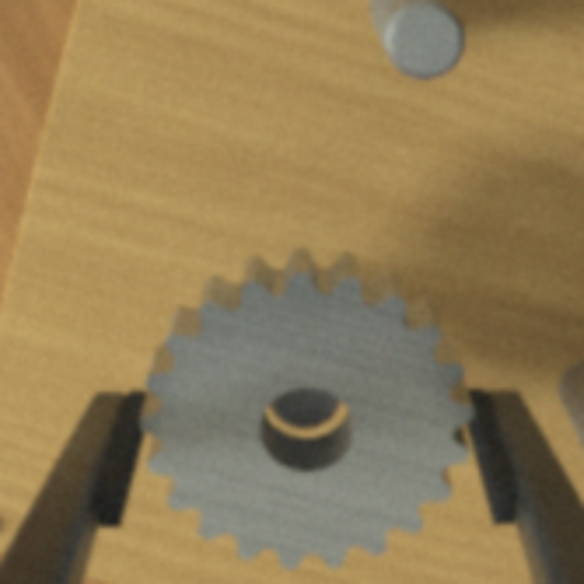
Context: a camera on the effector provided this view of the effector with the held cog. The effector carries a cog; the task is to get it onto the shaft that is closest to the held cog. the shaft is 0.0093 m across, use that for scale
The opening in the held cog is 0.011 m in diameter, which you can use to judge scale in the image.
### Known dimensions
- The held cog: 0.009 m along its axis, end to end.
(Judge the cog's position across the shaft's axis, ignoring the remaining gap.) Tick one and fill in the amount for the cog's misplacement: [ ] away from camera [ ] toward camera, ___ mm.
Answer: Toward camera, 0.8 mm
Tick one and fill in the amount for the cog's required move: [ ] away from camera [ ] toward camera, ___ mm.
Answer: Away from camera, 0.8 mm
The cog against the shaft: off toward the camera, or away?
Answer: toward the camera
